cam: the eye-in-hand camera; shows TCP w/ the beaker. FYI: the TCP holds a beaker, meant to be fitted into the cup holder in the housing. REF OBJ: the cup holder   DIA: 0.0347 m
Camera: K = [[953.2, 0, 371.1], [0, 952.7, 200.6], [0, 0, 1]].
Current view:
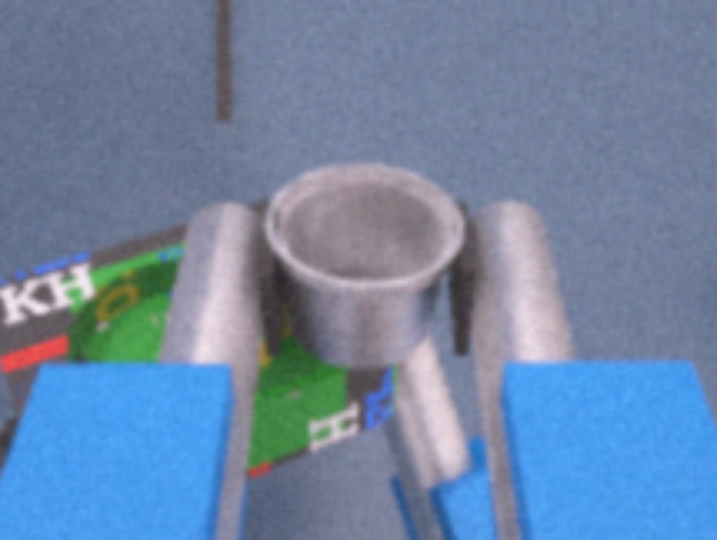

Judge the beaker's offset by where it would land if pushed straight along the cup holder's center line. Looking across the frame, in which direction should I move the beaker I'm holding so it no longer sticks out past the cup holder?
To the left.
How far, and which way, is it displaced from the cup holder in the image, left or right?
29.2 mm right
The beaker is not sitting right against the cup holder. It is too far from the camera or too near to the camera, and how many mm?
Too near to the camera, by 4.8 mm.
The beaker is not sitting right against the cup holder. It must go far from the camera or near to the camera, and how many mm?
Far from the camera, by 4.8 mm.
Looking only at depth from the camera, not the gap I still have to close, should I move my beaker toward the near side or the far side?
Toward the far side.
